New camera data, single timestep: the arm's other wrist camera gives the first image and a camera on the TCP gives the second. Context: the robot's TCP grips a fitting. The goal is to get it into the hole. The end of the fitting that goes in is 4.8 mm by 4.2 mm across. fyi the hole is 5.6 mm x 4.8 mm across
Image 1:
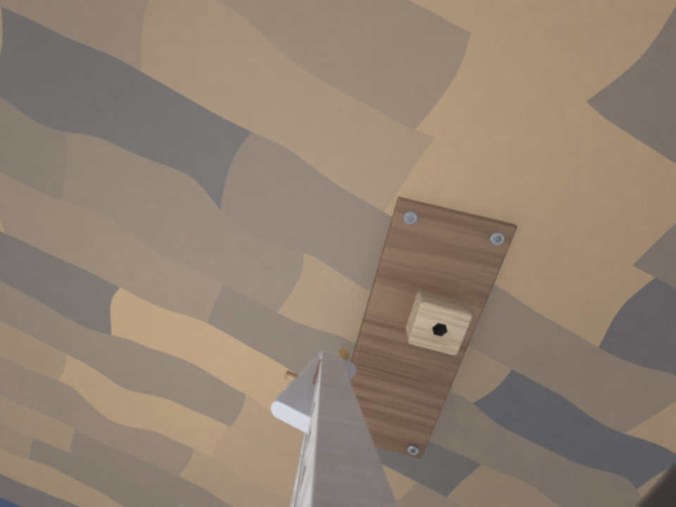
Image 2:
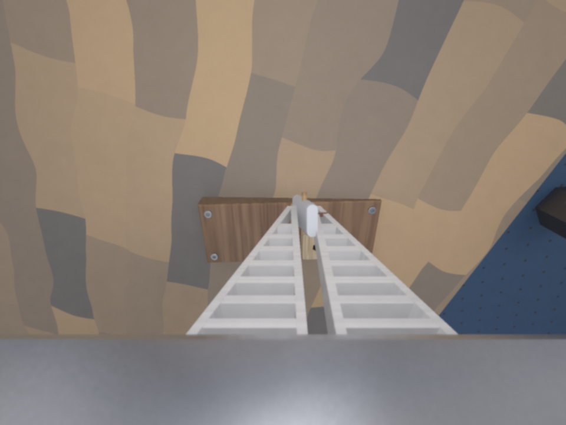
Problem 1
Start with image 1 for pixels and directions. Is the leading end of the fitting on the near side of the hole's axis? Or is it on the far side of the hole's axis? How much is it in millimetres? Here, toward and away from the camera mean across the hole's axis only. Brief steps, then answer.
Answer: Image 1: tip at [343, 354], hole at [439, 329]
Image 2: tip at [294, 206], hole at [316, 247]
Let g be the gap along the axis, d the offset away from image 1's camera, and s the offset to the right in image 1
s ≈ -33.0 mm
In image 1 it looks -1.8 mm out along the axis: 0.52 g + 0.82 d + 0.24 s = -1.8
In image 2 it looks -4.9 mm across the axis (right is positive): -1.0 d + 0.06 s = -4.9
Solving: g = 7.2 mm, d = 2.9 mm
=> far side, 2.9 mm
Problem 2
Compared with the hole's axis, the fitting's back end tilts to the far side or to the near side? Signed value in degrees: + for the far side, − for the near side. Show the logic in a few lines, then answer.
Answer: Tip at [343, 354]
30 mm back along its center line: [304, 404]
If it were straight, that would be at [331, 425]
The difference has a component of 18.6 px to the near side
At about 3.36 px/mm, that's 18.6 / 3.36 = 5.5 mm
Its back end leans asin(5.5 / 30) = 11° that way, so its tip points to the far side
=> -11
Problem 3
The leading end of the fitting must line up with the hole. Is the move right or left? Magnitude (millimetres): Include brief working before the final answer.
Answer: Tip at [343, 354], hole at [439, 329]
Gap along the axis ≈ 6.9 mm
Pushed straight in, it lands at [345, 342]
Its miss has a component of 95.1 px left
Scale that way ≈ 2.89 px/mm
Offset = 95.1 / 2.89 = 32.9 mm
=> right, 32.9 mm
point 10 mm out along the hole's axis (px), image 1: [446, 346]
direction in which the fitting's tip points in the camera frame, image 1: [0.33, -0.12, 0.93]
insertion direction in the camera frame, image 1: [0.11, -0.29, 0.95]
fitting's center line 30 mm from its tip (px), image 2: [308, 218]
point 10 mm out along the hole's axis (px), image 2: [319, 257]
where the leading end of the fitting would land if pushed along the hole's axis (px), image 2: [293, 201]
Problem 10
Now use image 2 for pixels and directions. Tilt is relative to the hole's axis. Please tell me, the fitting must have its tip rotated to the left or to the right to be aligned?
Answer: To the right.
